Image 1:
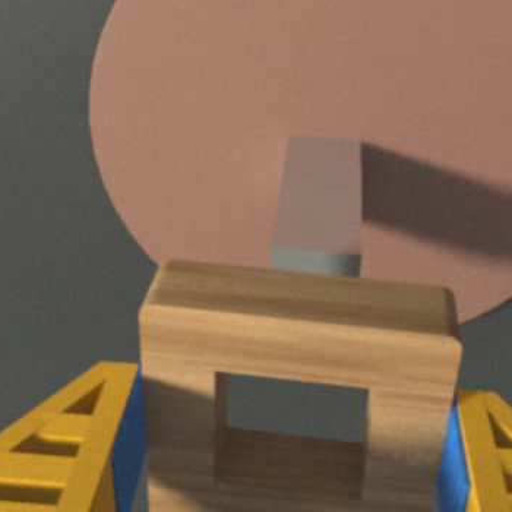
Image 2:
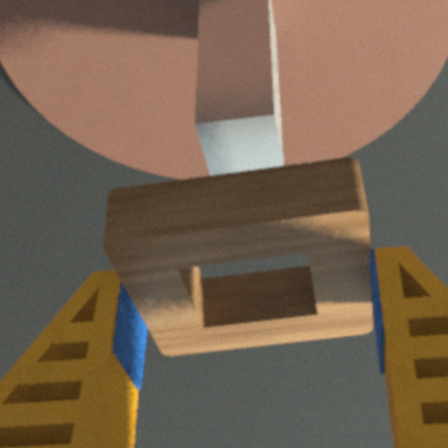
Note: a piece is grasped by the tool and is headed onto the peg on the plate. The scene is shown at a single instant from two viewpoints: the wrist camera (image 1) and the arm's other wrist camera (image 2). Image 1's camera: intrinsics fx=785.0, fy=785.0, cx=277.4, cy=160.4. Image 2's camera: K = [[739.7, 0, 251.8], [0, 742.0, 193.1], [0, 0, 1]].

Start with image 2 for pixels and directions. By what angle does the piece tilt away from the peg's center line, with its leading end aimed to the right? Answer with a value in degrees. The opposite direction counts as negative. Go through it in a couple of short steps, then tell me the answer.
Leading end at (248, 241)
10 mm back along its center line: (251, 292)
If it were straight, that would be at (249, 291)
The difference has a component of 2.1 px to the right
At about 6.04 px/mm, that's 2.1 / 6.04 = 0.3 mm
Its tail end leans asin(0.3 / 10) = 2° that way, so its leading end points to the left
=> -2
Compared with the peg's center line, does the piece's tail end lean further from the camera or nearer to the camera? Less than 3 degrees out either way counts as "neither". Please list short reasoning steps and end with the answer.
If it were straight, the piece would be seen about 56° from end-on
It's seen about 56° from end-on
Its tail end leans 56 - 56 = 0°
=> neither
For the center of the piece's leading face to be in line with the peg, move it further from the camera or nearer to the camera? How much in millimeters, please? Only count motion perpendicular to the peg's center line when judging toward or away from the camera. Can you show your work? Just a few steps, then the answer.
Image 2: leading end at (248, 241), peg at (240, 146)
Image 1: leading end at (297, 383), peg at (313, 287)
Let g be the gap along the axis, d the offset away from image 2's camera, and s the offset to the right in image 2
s ≈ 1.2 mm
In image 2 it looks 16.5 mm out along the axis: 0.75 g + 0.67 d = 16.5
In image 1 it looks 13.7 mm out along the axis: 0.61 g - 0.78 d - 0.11 s = 13.7
Solving: g = 22.3 mm, d = -0.3 mm
=> Further, 0.3 mm
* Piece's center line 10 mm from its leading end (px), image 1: (290, 437)
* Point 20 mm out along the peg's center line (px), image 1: (307, 372)
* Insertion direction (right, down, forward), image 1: [0.09, -0.48, 0.88]
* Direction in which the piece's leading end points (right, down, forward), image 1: [0.12, -0.46, 0.88]
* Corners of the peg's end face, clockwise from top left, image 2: (194, 124), (274, 114), (283, 167), (209, 175)
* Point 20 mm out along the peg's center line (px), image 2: (241, 231)
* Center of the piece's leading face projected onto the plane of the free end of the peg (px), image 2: (246, 145)
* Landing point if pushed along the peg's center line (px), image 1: (306, 287)
